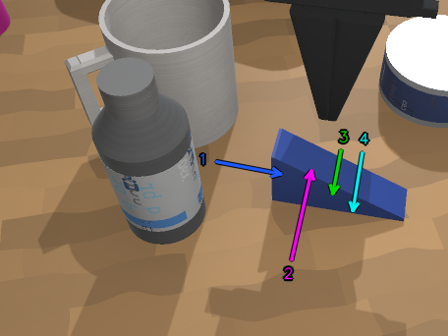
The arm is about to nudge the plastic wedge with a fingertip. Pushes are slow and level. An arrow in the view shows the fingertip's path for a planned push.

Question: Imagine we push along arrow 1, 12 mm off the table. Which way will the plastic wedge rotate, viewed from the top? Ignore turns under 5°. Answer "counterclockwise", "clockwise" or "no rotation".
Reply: no rotation
